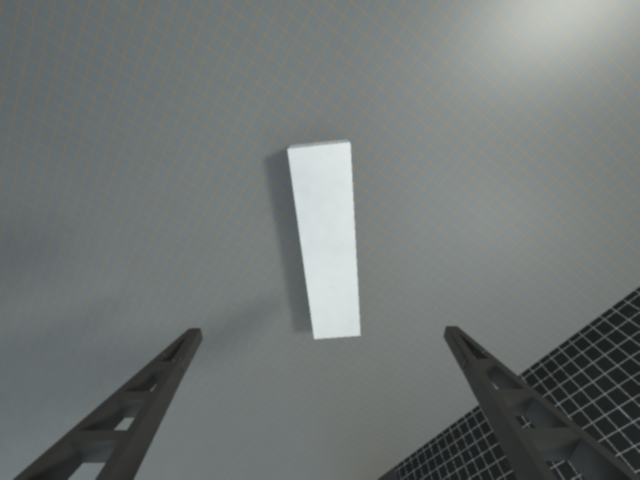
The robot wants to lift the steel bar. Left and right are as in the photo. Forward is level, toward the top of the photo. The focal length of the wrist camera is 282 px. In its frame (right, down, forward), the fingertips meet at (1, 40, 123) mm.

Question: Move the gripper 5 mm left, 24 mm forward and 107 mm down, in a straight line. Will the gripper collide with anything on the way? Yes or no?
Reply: Yes
